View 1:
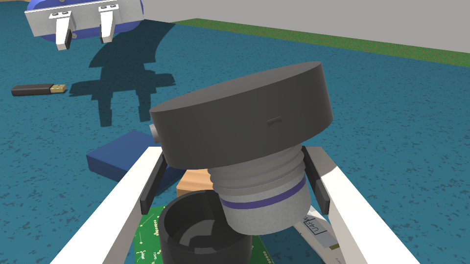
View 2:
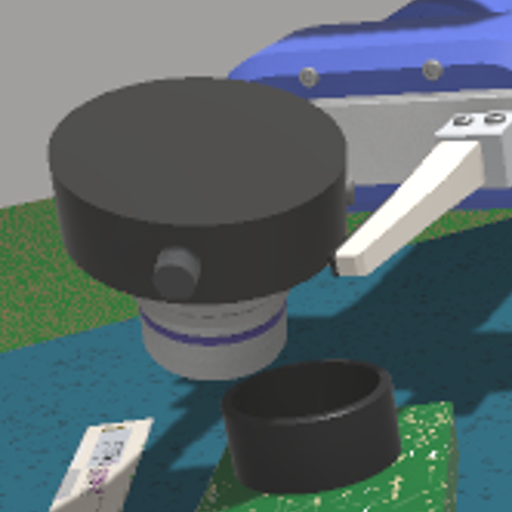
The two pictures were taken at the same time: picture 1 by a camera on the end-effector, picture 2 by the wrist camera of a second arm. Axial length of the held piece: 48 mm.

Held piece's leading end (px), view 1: (269, 211)
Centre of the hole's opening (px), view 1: (205, 217)
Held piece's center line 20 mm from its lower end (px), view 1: (255, 161)
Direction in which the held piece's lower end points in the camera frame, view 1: [0.27, 0.94, 0.21]
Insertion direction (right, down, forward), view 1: [0.00, 0.89, 0.45]
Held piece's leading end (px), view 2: (216, 338)
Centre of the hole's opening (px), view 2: (305, 389)
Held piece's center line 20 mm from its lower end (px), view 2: (210, 263)
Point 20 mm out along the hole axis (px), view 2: (289, 300)
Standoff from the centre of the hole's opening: 9 mm
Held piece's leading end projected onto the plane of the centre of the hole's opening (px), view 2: (223, 374)
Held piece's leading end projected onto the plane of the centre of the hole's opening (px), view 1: (268, 229)

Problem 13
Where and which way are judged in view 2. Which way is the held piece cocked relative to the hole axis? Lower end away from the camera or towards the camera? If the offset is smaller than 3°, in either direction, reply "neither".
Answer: Away

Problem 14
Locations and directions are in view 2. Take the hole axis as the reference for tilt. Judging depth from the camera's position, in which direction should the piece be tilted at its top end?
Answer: Away from the camera's position

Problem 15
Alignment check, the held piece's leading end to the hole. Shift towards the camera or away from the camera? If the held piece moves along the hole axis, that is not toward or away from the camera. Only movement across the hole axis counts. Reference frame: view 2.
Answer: Towards

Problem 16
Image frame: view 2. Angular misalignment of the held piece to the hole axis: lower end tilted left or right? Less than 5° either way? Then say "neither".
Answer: Left

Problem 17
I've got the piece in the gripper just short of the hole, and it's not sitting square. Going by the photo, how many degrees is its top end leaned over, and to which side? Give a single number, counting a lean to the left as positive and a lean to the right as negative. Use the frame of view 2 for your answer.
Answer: -6°

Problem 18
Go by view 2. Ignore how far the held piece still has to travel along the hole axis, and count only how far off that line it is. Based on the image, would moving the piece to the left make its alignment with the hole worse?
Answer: Yes

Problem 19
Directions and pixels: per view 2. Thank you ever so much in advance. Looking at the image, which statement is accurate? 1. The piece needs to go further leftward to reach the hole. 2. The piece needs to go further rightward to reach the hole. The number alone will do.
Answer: 2

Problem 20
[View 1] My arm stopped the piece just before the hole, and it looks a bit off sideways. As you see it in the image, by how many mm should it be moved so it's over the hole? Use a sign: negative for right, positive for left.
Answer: +24 mm

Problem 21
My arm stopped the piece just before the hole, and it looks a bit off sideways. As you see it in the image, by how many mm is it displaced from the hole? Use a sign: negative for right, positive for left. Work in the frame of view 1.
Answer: -24 mm
